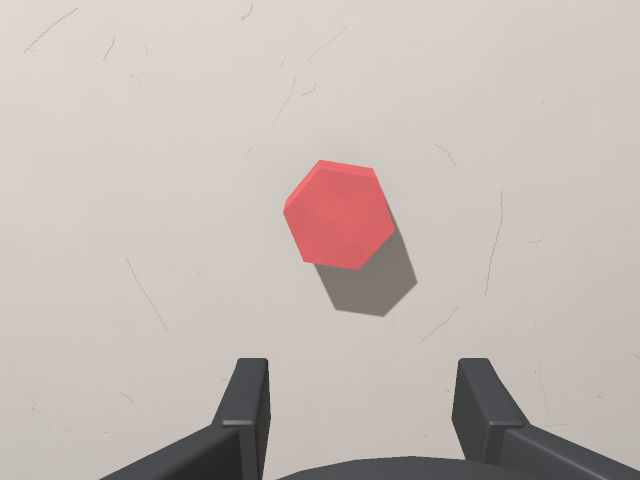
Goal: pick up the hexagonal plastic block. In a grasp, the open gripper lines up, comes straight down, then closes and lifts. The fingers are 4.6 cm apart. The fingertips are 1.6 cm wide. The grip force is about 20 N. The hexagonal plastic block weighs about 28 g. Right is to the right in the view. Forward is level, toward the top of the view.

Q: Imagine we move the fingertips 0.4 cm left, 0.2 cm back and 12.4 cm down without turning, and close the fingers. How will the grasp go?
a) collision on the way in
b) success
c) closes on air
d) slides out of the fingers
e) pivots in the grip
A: a
